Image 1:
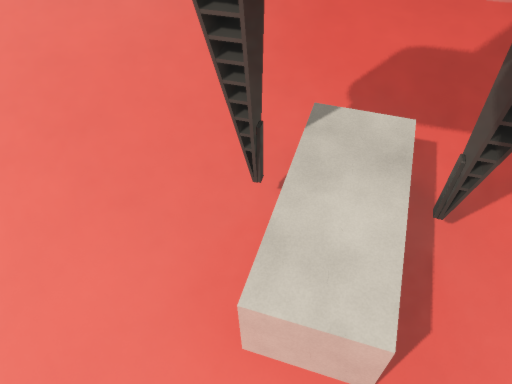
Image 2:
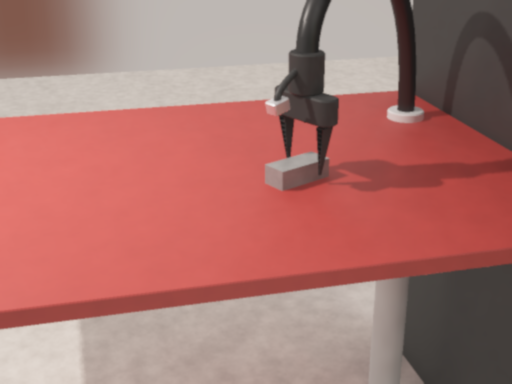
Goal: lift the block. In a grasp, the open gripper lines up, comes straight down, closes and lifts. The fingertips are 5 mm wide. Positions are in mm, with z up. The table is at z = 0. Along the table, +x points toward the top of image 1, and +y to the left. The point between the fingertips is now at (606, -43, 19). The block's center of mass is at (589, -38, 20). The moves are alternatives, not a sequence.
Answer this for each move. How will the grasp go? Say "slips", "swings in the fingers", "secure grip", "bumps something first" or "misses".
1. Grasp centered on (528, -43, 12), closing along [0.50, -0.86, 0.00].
slips
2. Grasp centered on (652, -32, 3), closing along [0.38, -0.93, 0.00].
slips
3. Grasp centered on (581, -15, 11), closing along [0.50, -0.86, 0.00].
bumps something first
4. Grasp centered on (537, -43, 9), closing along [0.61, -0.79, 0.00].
slips
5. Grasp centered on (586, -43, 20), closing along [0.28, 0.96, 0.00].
secure grip
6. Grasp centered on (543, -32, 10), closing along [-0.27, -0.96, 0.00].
secure grip
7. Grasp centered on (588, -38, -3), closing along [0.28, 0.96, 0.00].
bumps something first
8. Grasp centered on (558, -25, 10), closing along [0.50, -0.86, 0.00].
bumps something first
